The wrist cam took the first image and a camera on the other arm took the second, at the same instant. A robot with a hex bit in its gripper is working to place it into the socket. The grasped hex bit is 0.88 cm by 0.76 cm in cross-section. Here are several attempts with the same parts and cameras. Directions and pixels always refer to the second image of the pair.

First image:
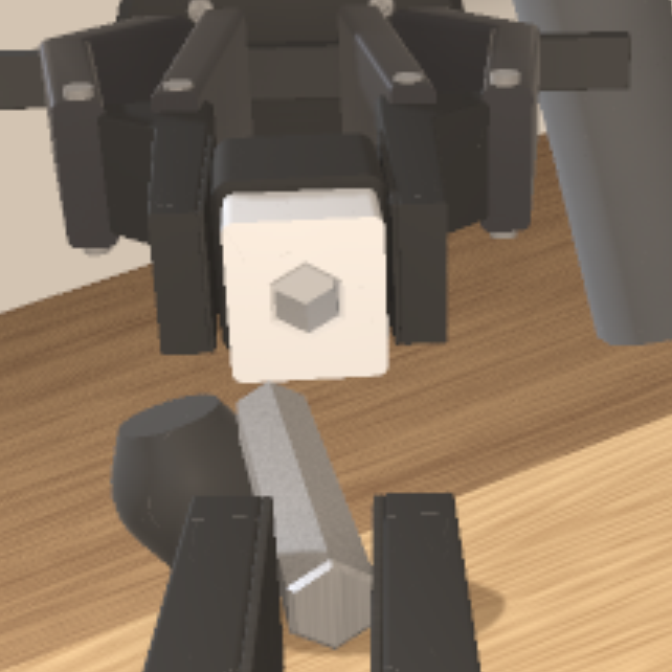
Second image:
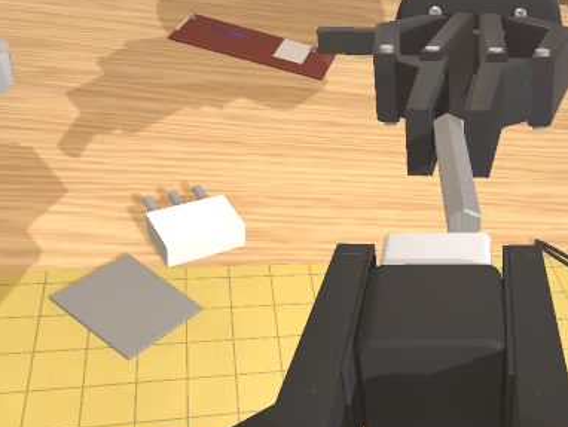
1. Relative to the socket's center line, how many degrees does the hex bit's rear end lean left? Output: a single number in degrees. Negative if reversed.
6
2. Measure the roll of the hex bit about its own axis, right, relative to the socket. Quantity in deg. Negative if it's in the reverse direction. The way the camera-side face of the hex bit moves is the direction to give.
0
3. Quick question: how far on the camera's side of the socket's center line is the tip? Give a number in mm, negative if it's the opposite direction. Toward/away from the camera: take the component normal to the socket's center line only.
-3.2
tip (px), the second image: (464, 225)
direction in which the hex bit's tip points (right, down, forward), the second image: [0.11, 0.62, -0.78]
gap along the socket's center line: 25.3 mm

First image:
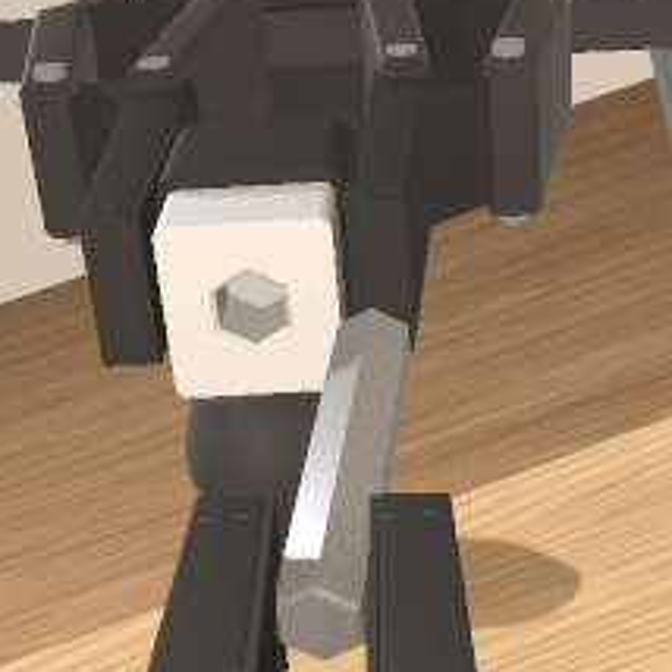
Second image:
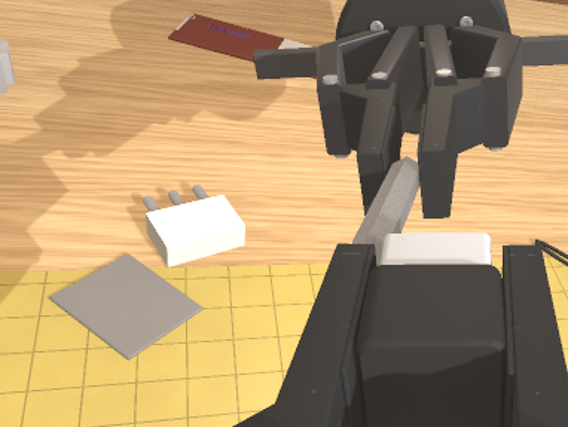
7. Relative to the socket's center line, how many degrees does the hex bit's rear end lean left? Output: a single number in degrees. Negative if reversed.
-7
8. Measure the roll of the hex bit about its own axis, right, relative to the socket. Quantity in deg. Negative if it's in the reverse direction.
0
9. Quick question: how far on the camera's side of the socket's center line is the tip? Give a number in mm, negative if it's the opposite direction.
-2.1
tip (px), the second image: (370, 253)
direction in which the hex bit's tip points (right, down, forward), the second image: [-0.09, 0.46, -0.88]
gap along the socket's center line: 9.4 mm

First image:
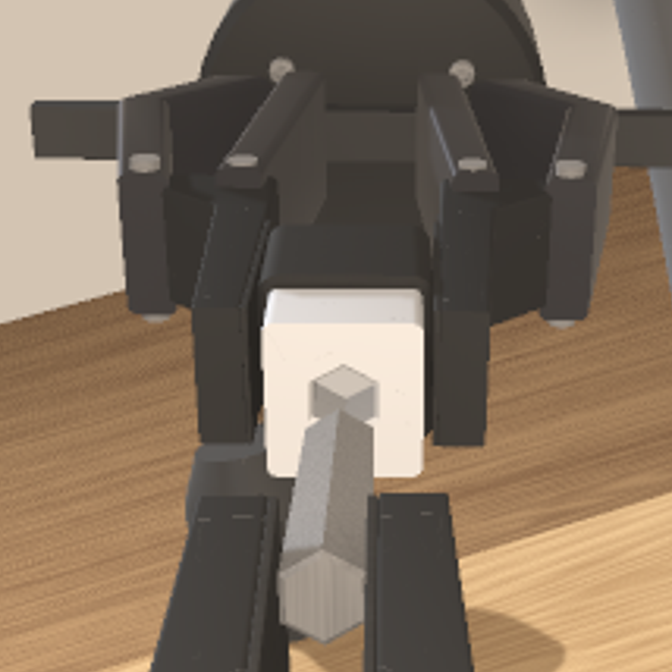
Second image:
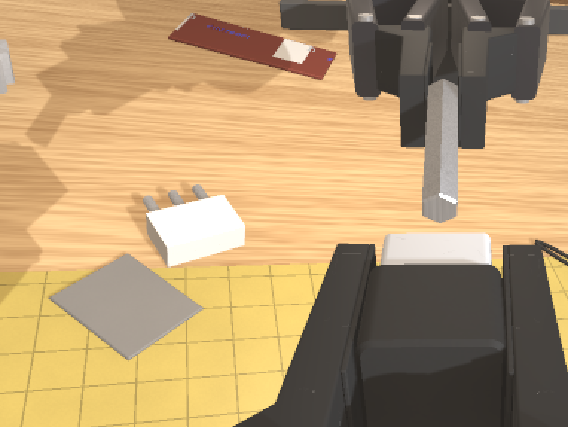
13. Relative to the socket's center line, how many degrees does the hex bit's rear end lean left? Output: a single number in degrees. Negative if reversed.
1
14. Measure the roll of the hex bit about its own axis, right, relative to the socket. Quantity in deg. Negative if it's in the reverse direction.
1
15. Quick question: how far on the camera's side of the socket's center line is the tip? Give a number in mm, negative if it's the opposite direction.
4.1
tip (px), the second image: (439, 210)
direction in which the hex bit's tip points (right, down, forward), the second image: [0.01, 0.70, -0.71]
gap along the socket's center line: 19.6 mm

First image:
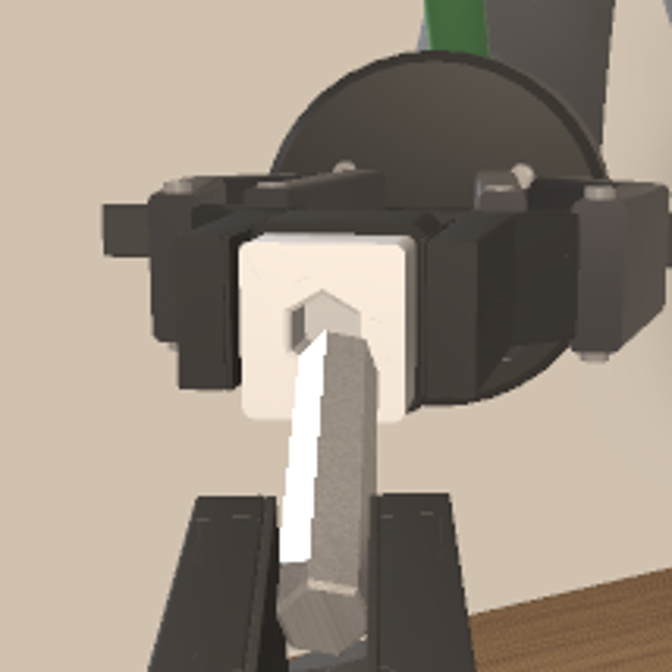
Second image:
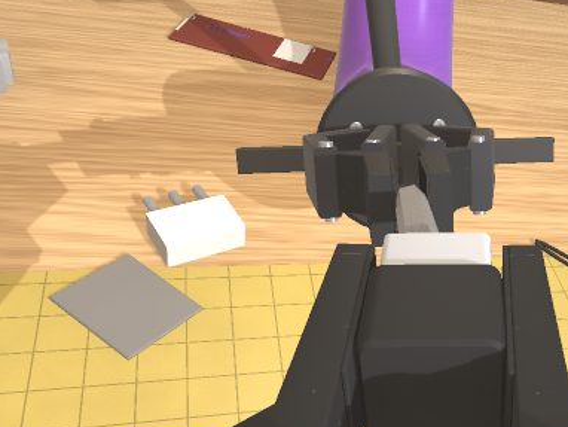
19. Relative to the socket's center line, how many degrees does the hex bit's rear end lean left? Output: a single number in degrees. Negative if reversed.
5
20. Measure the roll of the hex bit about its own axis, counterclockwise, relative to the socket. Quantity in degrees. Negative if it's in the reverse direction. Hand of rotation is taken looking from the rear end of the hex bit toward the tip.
17
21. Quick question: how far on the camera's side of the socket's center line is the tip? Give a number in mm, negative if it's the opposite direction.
-1.2
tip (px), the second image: (419, 240)
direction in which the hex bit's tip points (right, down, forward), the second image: [0.13, 0.25, -0.96]
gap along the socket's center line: 15.2 mm

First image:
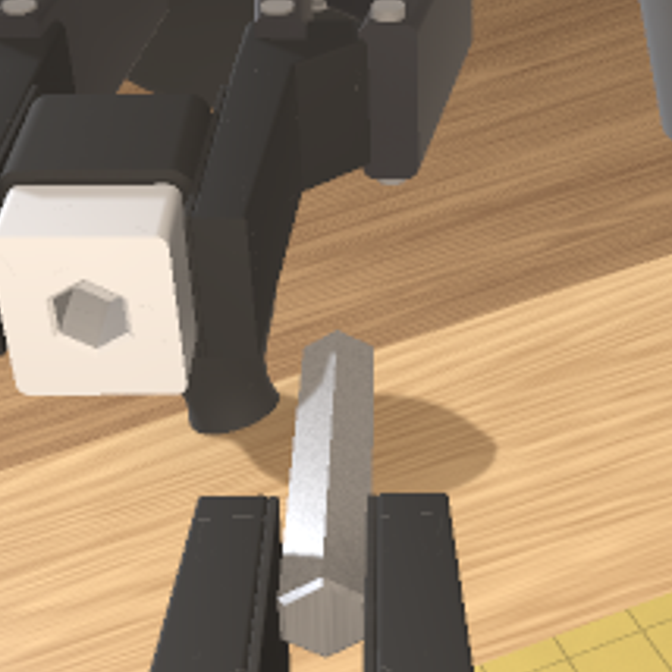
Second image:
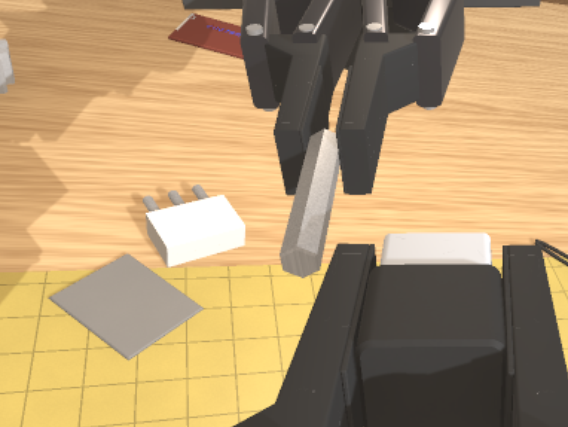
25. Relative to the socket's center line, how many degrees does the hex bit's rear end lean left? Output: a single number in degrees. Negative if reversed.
2
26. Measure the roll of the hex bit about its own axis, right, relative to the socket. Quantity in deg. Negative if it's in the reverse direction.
0
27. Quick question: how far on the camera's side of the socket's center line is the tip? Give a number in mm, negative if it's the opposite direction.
-7.6
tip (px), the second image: (299, 264)
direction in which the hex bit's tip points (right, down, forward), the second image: [0.03, 0.65, -0.76]
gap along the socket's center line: 7.2 mm

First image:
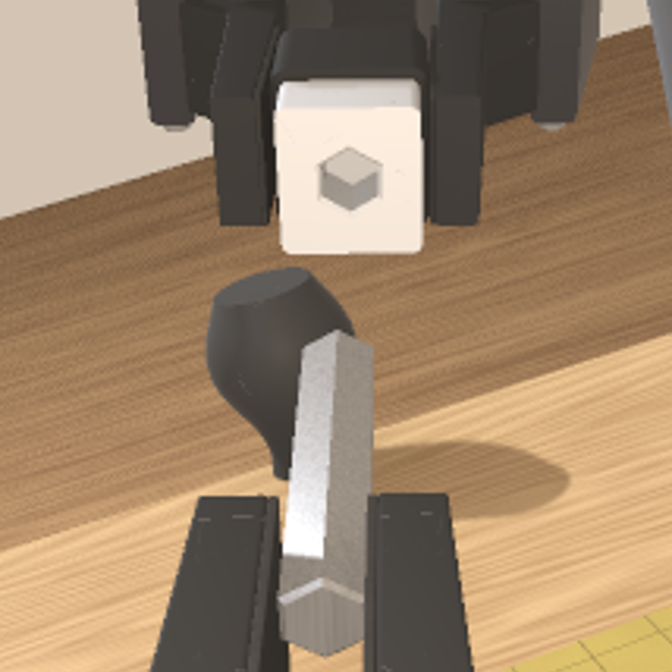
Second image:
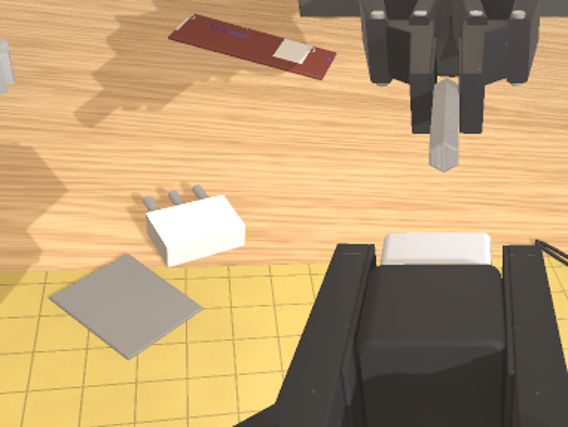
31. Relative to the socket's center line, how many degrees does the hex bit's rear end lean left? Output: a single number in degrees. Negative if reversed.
0
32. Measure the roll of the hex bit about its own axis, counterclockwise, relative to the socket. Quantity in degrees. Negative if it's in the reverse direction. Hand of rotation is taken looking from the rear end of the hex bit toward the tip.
0
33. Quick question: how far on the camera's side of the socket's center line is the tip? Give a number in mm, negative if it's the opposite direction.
0.0
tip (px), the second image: (443, 158)
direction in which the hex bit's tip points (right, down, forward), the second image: [0.01, 0.55, -0.83]
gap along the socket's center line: 52.4 mm
